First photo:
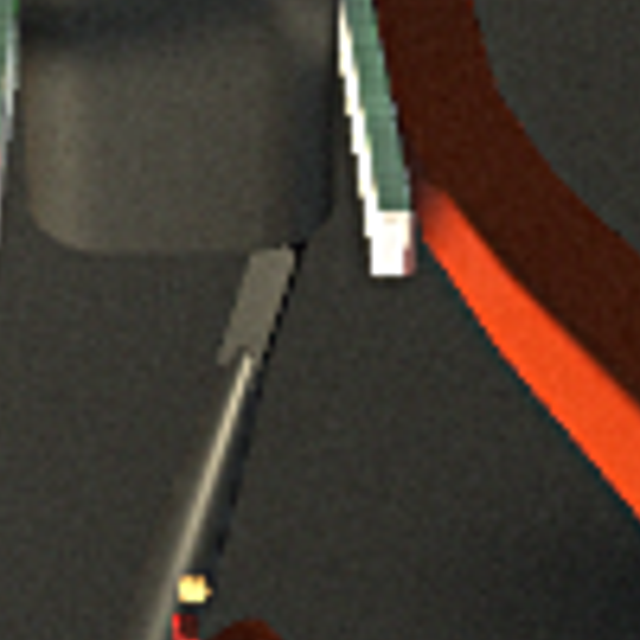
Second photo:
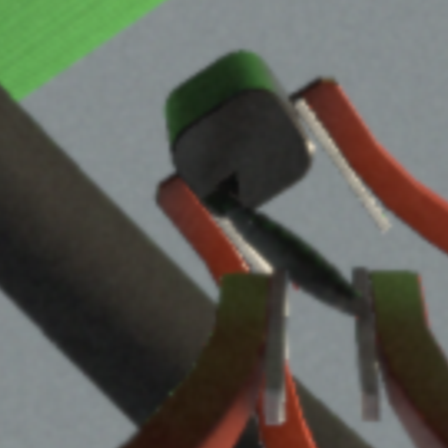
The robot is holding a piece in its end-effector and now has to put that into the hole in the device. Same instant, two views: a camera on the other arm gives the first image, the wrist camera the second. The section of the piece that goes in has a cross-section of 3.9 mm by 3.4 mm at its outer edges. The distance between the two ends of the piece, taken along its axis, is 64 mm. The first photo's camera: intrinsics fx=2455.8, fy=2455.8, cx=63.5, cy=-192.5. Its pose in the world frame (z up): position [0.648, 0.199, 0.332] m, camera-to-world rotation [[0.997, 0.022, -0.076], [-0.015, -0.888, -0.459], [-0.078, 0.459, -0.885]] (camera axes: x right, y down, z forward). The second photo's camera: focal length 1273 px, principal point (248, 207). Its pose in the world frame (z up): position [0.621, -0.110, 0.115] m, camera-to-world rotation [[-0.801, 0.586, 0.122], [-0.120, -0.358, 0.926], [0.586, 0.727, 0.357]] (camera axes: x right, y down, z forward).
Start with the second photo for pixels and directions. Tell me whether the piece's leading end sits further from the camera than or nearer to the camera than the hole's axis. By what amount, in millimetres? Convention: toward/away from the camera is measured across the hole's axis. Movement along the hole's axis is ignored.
Further, 0.1 mm
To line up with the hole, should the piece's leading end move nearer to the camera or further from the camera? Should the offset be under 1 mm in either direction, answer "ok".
ok
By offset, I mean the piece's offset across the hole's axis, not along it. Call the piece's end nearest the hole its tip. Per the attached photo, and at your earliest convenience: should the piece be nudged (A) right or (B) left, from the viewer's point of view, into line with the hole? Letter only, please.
A
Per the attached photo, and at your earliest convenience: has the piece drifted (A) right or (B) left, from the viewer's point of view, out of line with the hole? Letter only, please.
B
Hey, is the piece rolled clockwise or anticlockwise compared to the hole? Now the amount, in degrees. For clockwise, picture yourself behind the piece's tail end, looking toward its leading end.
Can't tell exactly from this view: somewhere between 37° clockwise and 0°. A closer look or another angle would help.
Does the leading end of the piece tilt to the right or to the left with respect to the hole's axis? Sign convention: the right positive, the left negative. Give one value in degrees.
-13
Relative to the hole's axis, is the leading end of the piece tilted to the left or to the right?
Left
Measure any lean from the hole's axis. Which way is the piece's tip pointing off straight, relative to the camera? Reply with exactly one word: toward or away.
away
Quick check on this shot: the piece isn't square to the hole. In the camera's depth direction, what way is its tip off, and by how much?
Away from the camera, 6°
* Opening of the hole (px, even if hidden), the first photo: (248, 199)
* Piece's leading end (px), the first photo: (289, 236)
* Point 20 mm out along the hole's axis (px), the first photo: (248, 415)
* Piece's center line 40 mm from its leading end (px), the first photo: (161, 622)
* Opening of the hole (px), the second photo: (229, 185)
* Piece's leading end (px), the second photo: (212, 198)
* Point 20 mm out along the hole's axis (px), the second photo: (241, 230)
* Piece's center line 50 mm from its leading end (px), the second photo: (318, 277)
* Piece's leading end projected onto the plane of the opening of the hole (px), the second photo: (210, 189)
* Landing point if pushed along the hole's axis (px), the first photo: (290, 189)
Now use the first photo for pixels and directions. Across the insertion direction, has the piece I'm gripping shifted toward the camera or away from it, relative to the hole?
It has shifted away from the camera.
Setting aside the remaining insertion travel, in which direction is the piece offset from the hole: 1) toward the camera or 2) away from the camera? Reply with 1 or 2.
2
